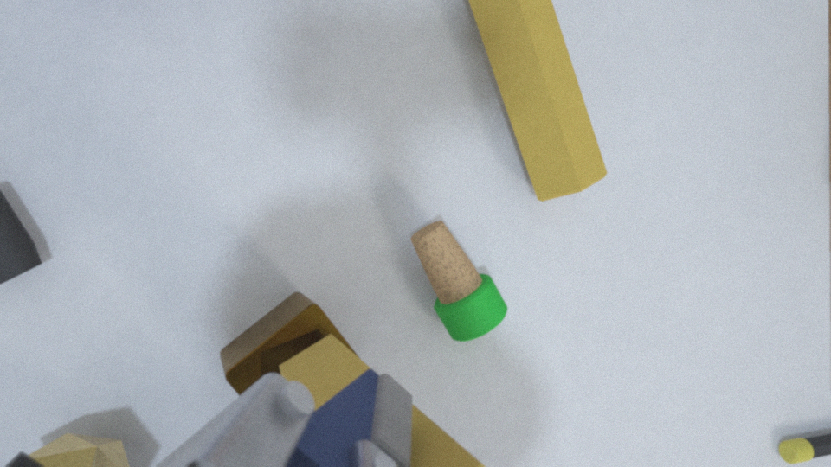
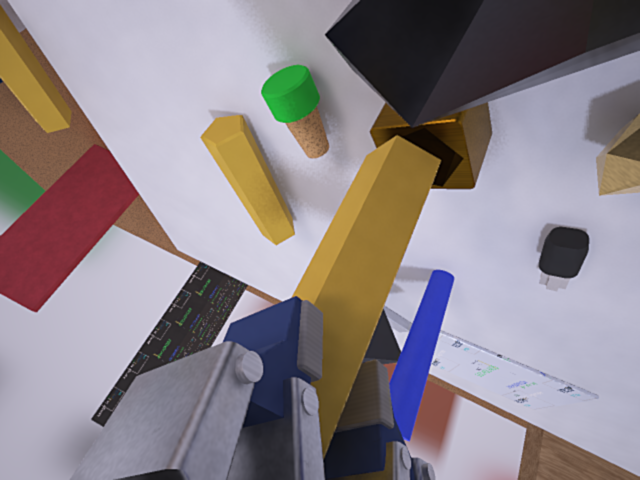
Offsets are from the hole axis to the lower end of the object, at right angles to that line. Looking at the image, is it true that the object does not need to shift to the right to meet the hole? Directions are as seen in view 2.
No
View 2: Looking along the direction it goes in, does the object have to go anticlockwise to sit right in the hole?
No
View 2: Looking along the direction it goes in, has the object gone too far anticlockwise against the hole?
Yes
